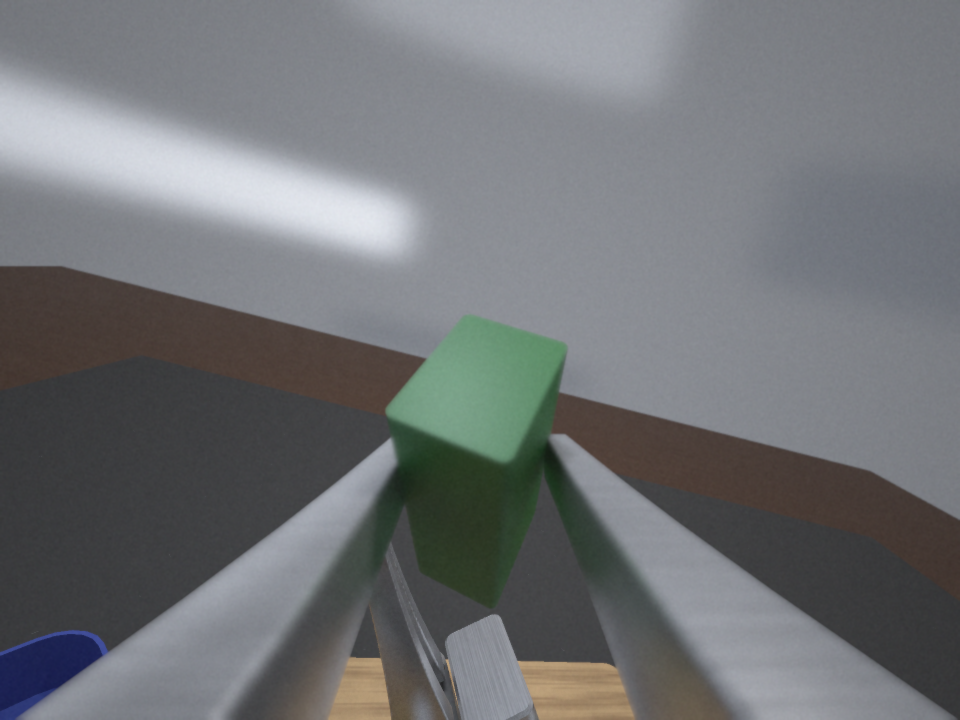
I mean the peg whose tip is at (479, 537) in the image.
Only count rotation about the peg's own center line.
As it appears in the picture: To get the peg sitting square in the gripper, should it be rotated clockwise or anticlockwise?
anticlockwise
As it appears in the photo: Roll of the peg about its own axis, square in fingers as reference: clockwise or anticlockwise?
clockwise
